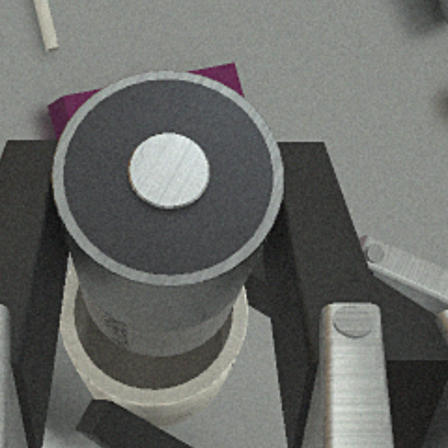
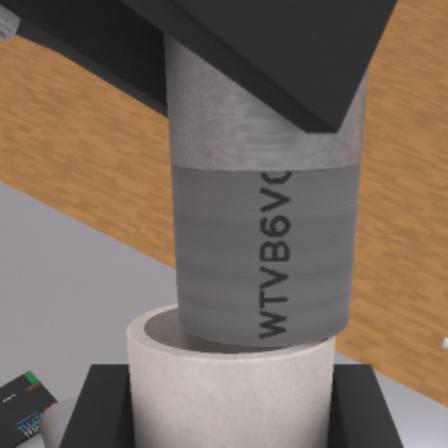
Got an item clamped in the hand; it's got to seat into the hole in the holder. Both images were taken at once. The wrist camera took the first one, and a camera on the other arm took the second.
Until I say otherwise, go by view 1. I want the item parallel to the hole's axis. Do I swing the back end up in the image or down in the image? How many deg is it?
up, 1 deg

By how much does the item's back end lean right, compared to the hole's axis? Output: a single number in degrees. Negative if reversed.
1

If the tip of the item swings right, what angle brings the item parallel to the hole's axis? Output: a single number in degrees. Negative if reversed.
1

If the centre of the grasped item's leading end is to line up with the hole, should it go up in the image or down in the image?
down
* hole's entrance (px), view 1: (153, 309)
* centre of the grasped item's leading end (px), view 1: (159, 279)
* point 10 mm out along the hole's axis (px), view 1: (153, 297)
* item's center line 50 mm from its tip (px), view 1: (166, 199)
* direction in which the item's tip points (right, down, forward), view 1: [-0.05, 0.33, 0.94]
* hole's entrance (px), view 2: (231, 324)
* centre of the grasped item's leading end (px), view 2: (263, 319)
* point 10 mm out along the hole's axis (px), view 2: (231, 272)
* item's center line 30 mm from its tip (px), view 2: (265, 152)
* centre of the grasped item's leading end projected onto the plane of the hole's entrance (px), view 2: (263, 322)
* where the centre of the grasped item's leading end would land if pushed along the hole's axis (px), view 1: (159, 279)

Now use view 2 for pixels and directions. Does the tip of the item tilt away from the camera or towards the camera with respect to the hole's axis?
away

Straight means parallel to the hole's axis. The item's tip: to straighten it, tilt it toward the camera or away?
Toward, by 2°.
